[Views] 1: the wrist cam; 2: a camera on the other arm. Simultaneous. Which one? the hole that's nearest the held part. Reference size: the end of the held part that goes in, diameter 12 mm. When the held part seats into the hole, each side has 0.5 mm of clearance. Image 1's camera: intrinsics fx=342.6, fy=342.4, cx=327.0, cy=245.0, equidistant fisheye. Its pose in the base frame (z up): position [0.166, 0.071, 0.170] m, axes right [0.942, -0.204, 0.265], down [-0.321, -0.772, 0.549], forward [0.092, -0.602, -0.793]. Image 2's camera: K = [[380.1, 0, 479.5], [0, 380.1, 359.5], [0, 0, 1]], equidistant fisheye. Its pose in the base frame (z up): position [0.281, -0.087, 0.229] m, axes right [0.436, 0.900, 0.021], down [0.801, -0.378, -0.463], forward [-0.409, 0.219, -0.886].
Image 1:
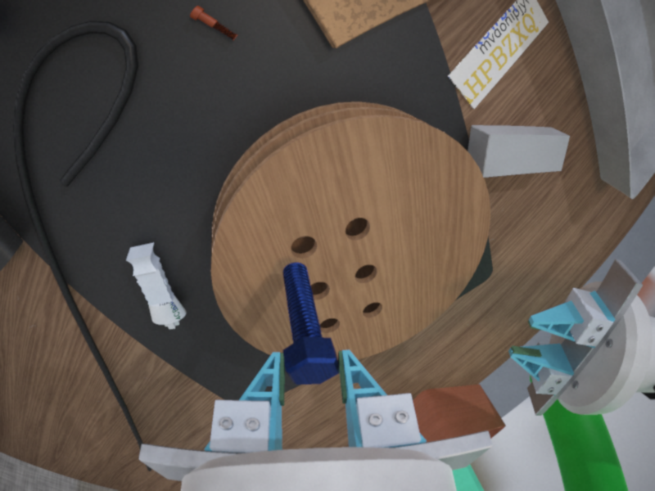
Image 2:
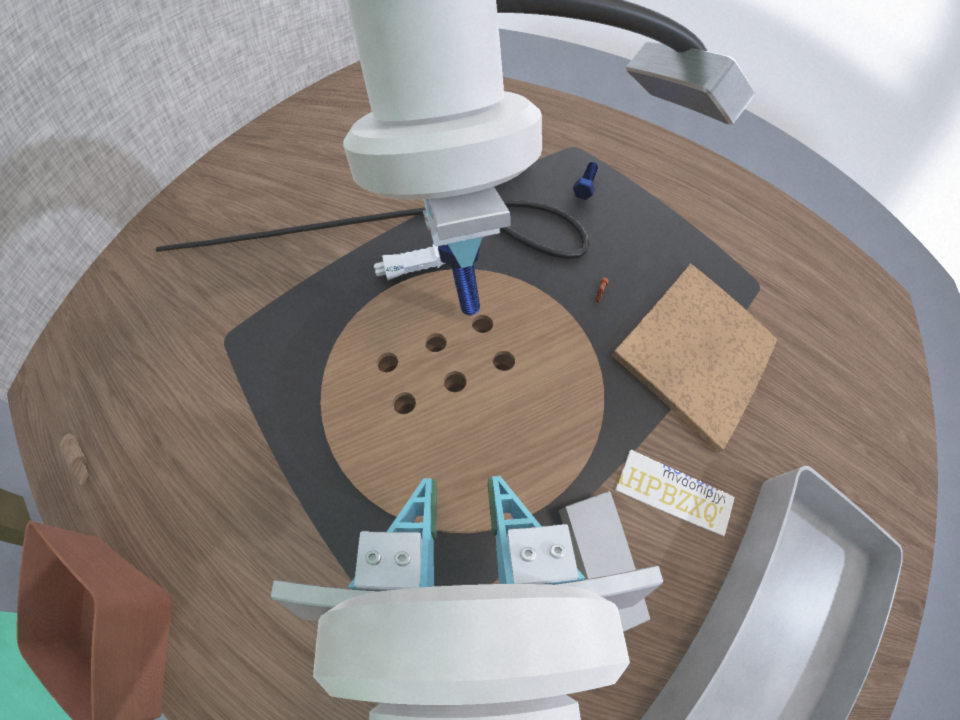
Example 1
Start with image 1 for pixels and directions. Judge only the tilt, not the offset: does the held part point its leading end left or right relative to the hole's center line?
right
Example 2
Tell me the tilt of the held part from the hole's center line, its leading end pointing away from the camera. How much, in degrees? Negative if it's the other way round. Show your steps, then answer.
Leading end at (294, 270)
50 mm back along its center line: (312, 362)
If it were straight, that would be at (321, 353)
The difference has a component of 6.4 px farther from the camera
At about 1.56 px/mm, that's 6.4 / 1.56 = 4.1 mm
Its tail end leans asin(4.1 / 50) = 5° that way, so its leading end points closer to the camera
Answer: -5
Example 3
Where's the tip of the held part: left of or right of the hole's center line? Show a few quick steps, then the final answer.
Leading end at (294, 270), hole at (304, 247)
Gap along the axis ≈ 9.2 mm
Pushed straight in, it lands at (291, 259)
Its miss has a component of 16.0 px left
Scale that way ≈ 2.05 px/mm
Offset = 16.0 / 2.05 = 7.8 mm
Answer: left
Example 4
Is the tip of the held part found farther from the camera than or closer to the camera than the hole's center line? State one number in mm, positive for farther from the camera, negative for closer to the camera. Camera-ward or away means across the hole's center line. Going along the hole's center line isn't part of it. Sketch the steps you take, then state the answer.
Image 1: leading end at (294, 270), hole at (304, 247)
Image 2: leading end at (470, 308), hole at (482, 323)
Let g be the gap along the axis, d the offset away from image 1's camera, and s the offset to the right in image 1
s ≈ -7.8 mm
In image 1 it looks 8.7 mm out along the axis: 0.59 g + 0.81 d + 0.03 s = 8.7
In image 2 it looks 9.0 mm out along the axis: 0.55 g - 0.4 d - 0.74 s = 9.0
Solving: g = 9.1 mm, d = 4.4 mm
Answer: 4.4
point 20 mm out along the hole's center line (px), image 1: (313, 272)
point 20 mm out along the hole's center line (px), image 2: (483, 304)
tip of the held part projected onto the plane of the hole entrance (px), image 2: (470, 316)
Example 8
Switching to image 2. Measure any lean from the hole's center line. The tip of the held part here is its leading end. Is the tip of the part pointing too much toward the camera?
Yes
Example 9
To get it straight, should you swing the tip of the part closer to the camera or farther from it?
farther
